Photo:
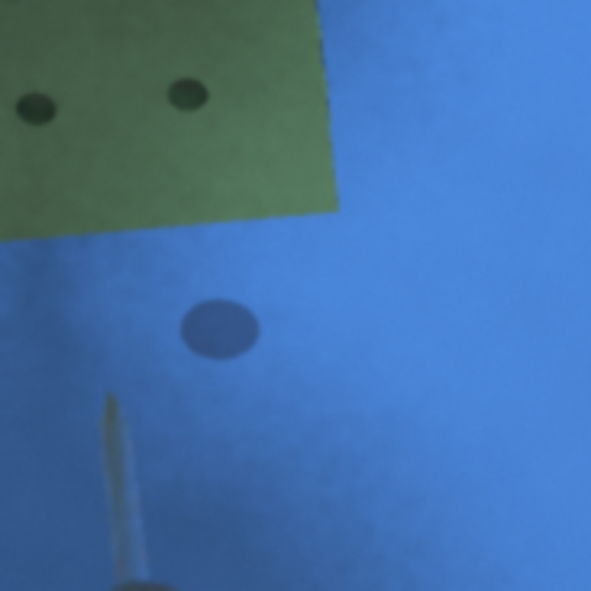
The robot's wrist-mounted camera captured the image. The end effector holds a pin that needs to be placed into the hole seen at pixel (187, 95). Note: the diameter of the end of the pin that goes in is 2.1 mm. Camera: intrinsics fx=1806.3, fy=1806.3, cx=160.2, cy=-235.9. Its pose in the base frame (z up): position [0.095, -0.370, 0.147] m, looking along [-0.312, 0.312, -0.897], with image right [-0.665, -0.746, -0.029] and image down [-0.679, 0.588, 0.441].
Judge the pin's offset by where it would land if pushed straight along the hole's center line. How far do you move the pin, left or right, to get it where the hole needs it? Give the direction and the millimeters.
5 mm right
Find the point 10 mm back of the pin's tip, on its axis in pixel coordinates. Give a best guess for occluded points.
(122, 501)
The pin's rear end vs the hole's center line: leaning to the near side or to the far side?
near side
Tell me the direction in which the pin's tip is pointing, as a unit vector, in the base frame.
[0.05, 0.14, -0.99]
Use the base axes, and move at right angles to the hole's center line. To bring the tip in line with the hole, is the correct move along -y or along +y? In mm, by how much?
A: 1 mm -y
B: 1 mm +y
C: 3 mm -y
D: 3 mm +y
C
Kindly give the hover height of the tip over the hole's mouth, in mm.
37
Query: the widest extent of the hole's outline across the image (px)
41
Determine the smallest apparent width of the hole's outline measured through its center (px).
33
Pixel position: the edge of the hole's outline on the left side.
(167, 93)
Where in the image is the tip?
(110, 392)
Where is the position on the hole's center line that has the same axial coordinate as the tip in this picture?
(179, 410)
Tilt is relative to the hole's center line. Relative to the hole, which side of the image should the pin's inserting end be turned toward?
Right
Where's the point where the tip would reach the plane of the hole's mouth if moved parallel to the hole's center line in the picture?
(132, 79)
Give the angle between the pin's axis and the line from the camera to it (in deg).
42
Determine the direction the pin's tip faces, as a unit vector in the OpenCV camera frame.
[-0.11, -0.39, 0.91]
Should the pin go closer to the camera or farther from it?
Farther
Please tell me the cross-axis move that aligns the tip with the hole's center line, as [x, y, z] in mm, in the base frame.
[-4.4, -2.6, 0.0]
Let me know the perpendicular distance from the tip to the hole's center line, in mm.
5
